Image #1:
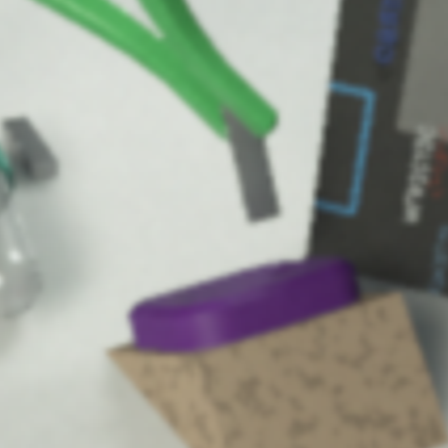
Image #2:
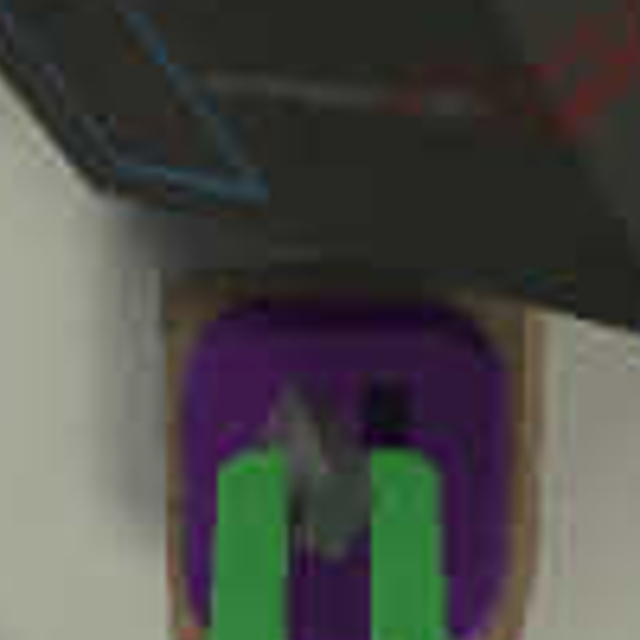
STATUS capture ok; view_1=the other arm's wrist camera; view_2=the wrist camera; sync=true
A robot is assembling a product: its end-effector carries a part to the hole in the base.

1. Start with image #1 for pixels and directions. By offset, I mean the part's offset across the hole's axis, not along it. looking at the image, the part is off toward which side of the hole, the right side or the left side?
the left side

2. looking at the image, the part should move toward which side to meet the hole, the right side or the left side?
the right side

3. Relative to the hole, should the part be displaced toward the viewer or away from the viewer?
Toward the viewer

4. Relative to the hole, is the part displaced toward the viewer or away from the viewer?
Away from the viewer

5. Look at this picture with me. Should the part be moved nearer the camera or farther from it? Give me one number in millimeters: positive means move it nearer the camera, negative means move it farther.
+10 mm

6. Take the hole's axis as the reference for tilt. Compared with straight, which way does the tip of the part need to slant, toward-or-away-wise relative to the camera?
Toward the camera

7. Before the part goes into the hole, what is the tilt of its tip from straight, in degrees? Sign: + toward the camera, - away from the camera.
-10°

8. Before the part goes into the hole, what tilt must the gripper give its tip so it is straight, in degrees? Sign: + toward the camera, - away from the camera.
+10°
